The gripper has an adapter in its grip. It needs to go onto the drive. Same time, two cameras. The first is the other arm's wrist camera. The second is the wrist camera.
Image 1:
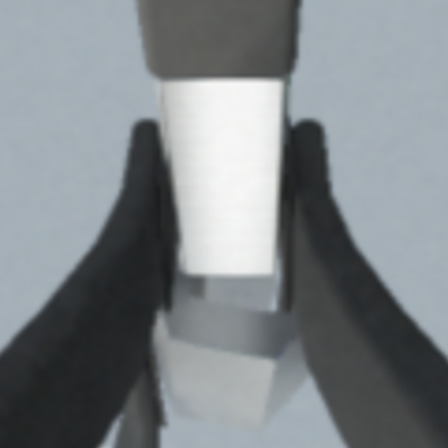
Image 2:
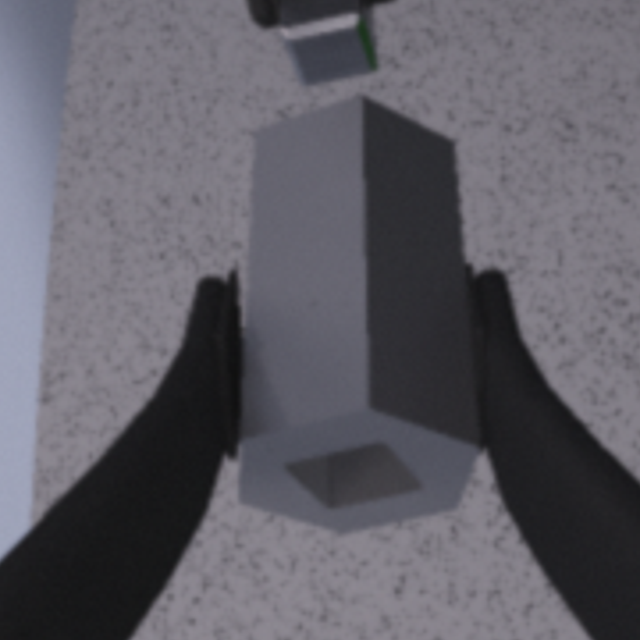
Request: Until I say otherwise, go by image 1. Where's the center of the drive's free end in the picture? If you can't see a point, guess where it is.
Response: [230, 231]

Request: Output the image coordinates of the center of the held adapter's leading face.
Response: [240, 264]

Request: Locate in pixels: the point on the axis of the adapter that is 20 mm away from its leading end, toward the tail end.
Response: [235, 306]

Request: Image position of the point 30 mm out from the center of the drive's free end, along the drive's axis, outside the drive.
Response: [232, 299]

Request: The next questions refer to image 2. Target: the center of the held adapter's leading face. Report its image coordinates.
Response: [350, 172]

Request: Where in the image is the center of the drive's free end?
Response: [331, 56]

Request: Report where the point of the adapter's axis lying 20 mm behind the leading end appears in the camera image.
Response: [351, 285]

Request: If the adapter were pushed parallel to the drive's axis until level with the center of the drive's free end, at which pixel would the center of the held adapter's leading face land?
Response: [342, 67]

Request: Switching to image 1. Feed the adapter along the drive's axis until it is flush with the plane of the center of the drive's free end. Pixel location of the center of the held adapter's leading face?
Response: [238, 211]

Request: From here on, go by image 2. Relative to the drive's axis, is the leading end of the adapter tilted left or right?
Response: right

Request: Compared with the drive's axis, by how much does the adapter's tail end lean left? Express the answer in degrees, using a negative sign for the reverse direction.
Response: 2.4

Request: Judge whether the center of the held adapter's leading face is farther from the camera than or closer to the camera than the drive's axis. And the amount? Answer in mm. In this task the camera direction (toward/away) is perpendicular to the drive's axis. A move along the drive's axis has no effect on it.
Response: 3 mm farther

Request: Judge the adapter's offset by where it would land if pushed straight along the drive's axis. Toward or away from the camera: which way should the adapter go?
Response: Toward the camera

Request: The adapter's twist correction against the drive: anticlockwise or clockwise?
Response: The twist correction is clockwise.

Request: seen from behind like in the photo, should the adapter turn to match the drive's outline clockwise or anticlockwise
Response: clockwise

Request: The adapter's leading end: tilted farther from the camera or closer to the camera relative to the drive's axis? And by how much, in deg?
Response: 0.5 degrees farther
